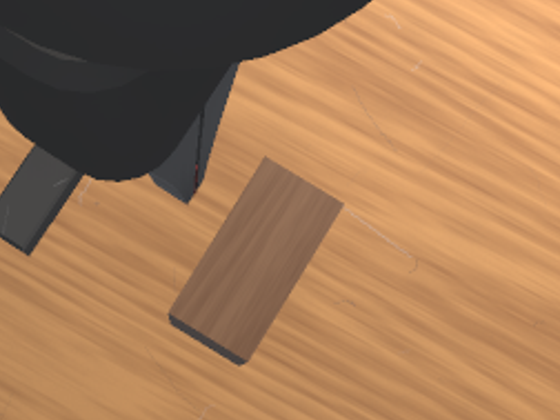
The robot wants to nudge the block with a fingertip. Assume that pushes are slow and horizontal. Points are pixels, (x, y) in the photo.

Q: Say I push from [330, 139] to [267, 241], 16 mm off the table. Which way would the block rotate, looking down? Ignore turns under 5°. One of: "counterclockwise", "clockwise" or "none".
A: none

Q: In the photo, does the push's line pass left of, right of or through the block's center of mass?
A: Through it

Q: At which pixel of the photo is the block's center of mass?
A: [250, 268]

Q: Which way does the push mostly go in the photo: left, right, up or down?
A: down
